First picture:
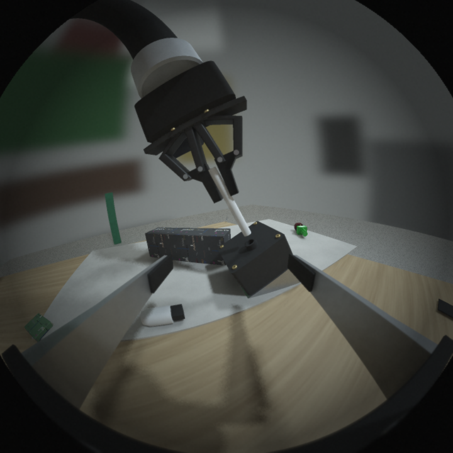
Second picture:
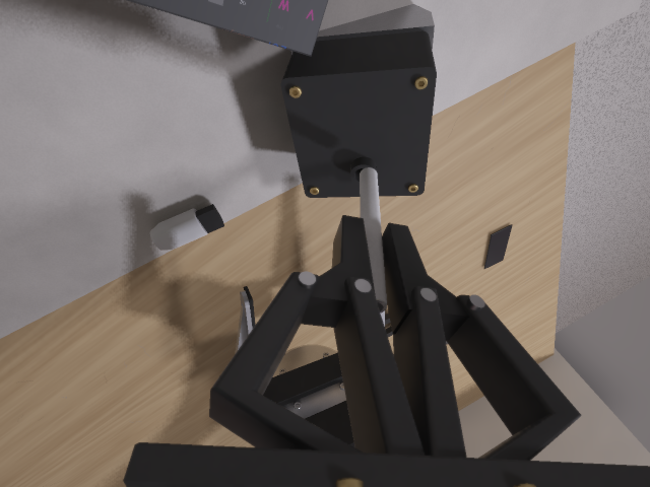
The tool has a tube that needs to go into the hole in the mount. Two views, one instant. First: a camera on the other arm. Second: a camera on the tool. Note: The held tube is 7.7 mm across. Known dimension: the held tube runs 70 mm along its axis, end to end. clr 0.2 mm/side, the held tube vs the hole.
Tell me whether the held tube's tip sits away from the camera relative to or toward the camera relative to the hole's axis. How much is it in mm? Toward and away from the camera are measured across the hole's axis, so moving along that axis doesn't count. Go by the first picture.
Away, 5.3 mm
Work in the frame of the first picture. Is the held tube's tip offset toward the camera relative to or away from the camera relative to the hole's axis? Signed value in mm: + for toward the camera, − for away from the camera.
-5.3
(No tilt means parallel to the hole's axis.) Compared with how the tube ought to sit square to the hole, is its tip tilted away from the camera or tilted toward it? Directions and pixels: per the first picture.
Toward it
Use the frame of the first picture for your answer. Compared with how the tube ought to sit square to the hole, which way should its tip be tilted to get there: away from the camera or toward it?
Away from the camera
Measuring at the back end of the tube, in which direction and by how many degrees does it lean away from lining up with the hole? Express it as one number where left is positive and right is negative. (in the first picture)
-2°
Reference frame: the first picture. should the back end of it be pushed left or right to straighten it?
left
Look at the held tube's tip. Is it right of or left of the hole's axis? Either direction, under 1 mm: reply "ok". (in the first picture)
Right
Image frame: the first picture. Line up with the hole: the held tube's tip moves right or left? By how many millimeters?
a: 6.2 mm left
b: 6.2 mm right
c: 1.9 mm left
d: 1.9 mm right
c
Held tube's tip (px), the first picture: (247, 234)
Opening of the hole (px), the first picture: (249, 242)
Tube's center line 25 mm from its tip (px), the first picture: (235, 211)
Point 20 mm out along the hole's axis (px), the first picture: (239, 225)
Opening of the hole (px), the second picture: (363, 175)
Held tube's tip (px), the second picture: (368, 175)
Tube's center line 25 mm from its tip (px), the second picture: (369, 211)
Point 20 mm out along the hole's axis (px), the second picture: (361, 205)
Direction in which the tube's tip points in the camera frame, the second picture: [0.06, -0.70, 0.71]
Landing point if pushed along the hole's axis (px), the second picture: (368, 166)
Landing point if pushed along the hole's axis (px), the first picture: (250, 238)
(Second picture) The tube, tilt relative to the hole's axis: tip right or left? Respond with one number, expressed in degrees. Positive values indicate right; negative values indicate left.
-3
